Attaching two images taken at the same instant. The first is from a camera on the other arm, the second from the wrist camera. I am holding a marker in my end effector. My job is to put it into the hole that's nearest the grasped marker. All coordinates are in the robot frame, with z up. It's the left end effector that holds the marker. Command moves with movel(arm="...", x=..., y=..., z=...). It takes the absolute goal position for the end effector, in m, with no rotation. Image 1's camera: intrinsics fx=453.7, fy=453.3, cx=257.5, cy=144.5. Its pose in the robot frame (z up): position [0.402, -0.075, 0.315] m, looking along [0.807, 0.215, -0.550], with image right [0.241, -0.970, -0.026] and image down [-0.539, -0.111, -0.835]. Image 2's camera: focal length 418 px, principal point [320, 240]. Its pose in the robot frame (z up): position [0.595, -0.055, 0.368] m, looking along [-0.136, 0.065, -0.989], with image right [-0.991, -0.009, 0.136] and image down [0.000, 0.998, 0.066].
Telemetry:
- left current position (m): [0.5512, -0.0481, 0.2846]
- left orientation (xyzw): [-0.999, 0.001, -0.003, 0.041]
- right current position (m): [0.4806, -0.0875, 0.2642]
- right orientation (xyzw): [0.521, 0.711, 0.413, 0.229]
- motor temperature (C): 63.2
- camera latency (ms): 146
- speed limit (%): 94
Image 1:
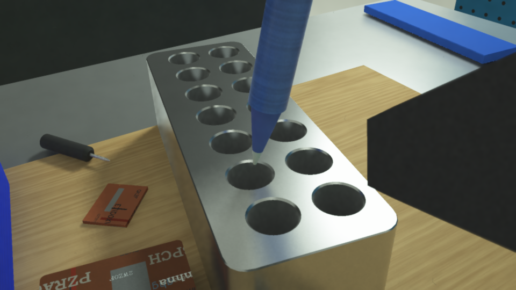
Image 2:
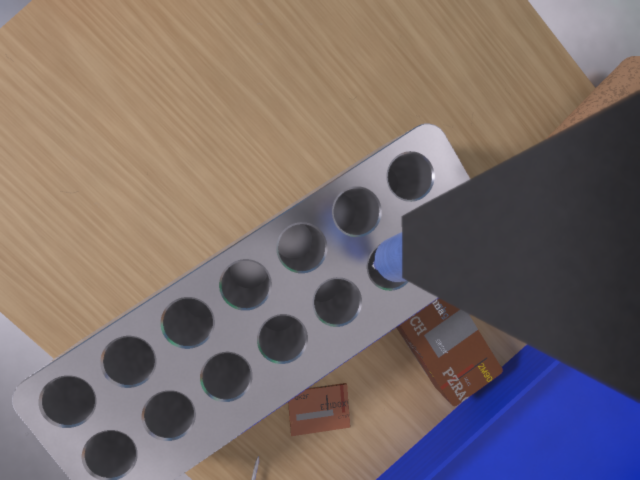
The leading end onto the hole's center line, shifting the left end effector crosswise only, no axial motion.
movel(arm="left", x=0.5442, y=-0.0479, z=0.2846)
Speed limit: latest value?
94%
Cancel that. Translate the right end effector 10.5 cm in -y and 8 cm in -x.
movel(arm="right", x=0.4006, y=-0.1925, z=0.2642)
